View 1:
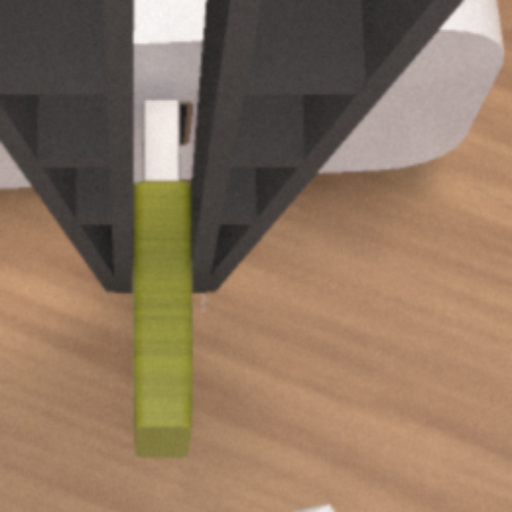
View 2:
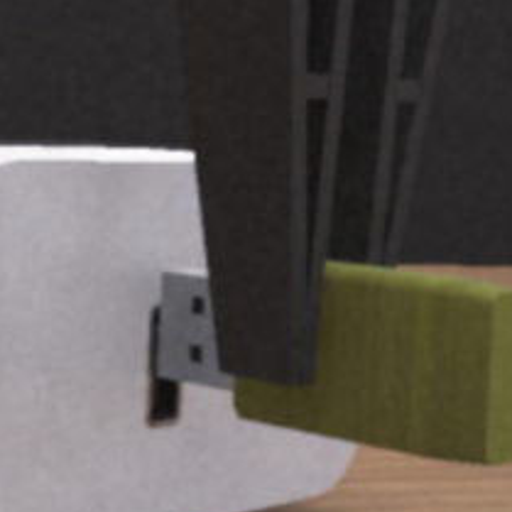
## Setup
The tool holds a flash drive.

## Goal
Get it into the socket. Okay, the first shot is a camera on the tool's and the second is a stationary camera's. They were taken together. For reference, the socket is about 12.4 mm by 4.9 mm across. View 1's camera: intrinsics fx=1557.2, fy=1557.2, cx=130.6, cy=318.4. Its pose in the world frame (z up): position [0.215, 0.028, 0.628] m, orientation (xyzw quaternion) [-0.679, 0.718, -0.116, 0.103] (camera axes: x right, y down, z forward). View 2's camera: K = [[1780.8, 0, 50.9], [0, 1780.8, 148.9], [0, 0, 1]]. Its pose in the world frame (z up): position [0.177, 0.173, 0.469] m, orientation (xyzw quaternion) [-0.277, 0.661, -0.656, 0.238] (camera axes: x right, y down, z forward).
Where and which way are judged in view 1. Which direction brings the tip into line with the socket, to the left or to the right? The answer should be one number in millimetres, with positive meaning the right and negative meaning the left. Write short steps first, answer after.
Tip at [160, 118], socket at [167, 124]
Gap along the axis ≈ 1.5 mm
Pushed straight in, it lands at [159, 108]
Its miss has a component of 6.4 px to the left
Scale that way ≈ 7.64 px/mm
Offset = 6.4 / 7.64 = 0.8 mm
Answer: 0.8
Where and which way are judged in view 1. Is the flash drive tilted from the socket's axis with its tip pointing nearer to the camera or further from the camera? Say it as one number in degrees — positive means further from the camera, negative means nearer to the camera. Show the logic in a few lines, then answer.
Tip at [160, 118]
30 mm back along its center line: [161, 341]
If it were straight, that would be at [175, 340]
The difference has a component of 0.2 px nearer to the camera
At about 2.36 px/mm, that's 0.2 / 2.36 = 0.1 mm
Its rear end leans asin(0.1 / 30) = 0° that way
Answer: 0
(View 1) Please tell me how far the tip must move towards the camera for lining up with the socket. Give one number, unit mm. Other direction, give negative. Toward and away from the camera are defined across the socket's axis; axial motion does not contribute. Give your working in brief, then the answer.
View 1: tip at [160, 118], socket at [167, 124]
View 2: tip at [172, 322], socket at [165, 365]
Let g be the gap along the axis, d the offset away from view 1's camera, and s the offset to the right in view 1
s ≈ -0.8 mm
In view 1 it looks -0.8 mm out along the axis: 0.91 g + 0.42 d = -0.8
In view 2 it looks -4.9 mm across the axis (down is positive): 0.97 d - 0.24 s = -4.9
Solving: g = 1.5 mm, d = -5.2 mm
Answer: -5.2
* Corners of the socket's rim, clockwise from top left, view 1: [149, 105], [187, 103], [183, 143], [147, 145]
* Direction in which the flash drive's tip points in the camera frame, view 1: [0.00, -0.95, 0.31]
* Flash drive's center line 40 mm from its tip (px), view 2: [482, 373]
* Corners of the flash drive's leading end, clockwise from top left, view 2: [160, 269], [187, 267], [183, 373], [156, 377]
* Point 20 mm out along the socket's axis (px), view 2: [313, 391]
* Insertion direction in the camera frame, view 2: [-0.73, -0.05, 0.68]
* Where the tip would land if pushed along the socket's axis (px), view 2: [161, 320]
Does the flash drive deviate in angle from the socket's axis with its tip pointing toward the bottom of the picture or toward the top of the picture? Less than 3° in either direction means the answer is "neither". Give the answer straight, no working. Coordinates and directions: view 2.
neither
